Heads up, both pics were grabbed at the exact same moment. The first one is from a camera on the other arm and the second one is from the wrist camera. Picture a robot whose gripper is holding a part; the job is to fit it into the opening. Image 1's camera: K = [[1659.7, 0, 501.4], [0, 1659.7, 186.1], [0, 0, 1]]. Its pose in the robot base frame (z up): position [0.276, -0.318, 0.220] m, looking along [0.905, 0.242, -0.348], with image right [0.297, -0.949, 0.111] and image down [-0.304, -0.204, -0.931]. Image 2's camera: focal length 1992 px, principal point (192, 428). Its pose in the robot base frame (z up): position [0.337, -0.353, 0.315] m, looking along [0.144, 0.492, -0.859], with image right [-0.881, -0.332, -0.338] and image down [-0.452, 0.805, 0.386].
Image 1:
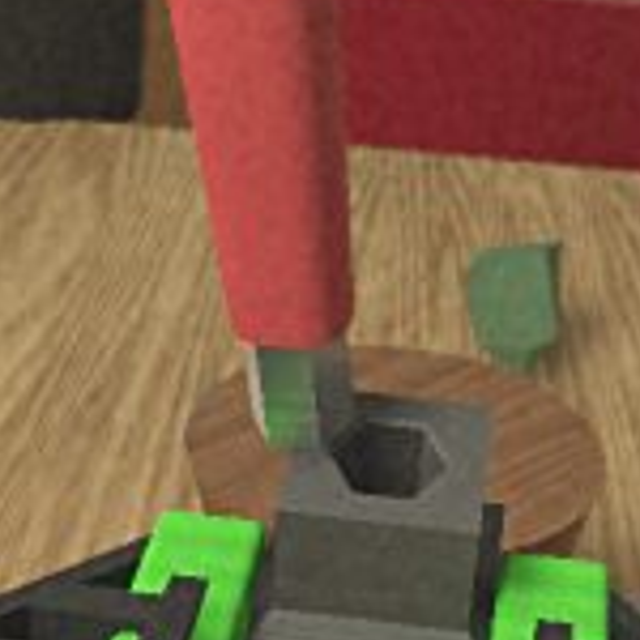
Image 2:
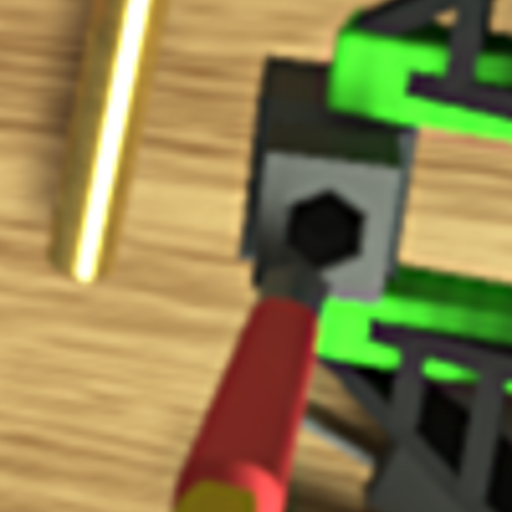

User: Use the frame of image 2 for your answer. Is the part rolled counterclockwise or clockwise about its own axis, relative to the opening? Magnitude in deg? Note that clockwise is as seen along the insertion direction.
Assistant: 3° clockwise
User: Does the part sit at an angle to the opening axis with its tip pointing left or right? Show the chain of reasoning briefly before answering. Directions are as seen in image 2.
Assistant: Tip at (295, 292)
20 mm back along its center line: (252, 427)
If it were straight, that would be at (283, 398)
The difference has a component of 28.6 px left
At about 14.1 px/mm, that's 28.6 / 14.1 = 2.0 mm
Its back end leans asin(2.0 / 20) = 6° that way, so its tip points right
Final answer: Right
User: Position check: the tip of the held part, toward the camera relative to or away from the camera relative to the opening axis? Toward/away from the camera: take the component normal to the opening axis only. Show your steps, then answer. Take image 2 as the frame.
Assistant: Image 2: tip at (295, 292), opening at (324, 230)
Image 1: tip at (305, 420), opening at (389, 456)
Let g be the gap along the axis, d the offset away from image 2's camera, and s the offset to the right in image 2
s ≈ -1.7 mm
In image 2 it looks 5.1 mm out along the axis: 0.34 g + 0.94 d + 0.01 s = 5.1
In image 1 it looks 1.8 mm out along the axis: 0.71 g + 0.03 d - 0.7 s = 1.8
Solving: g = 0.6 mm, d = 5.2 mm
Final answer: Away
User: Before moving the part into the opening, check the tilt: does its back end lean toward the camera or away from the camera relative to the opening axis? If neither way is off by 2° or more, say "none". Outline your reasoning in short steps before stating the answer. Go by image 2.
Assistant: If it were straight, the part would be seen about 22° from end-on
It's seen about 30° from end-on
Its back end leans 30 - 22 = 8° away from the camera, so its tip points toward the camera
Final answer: Away
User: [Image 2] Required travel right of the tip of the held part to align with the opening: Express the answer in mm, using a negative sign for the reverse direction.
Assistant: 1.7
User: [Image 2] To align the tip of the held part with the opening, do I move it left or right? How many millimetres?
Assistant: 1.7 mm right
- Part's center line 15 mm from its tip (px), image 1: (279, 200)
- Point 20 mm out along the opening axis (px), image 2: (315, 329)
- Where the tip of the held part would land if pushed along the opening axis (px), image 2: (296, 290)
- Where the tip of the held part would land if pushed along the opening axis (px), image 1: (304, 427)
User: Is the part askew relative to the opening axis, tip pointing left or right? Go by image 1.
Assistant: Right
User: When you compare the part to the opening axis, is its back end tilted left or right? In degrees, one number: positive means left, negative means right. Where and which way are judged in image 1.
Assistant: 7
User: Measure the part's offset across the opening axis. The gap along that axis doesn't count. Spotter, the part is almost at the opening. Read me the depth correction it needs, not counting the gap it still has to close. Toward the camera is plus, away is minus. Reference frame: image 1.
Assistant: +2.1 mm
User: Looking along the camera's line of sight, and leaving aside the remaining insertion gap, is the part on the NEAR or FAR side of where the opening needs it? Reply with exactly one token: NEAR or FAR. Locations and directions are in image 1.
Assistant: FAR
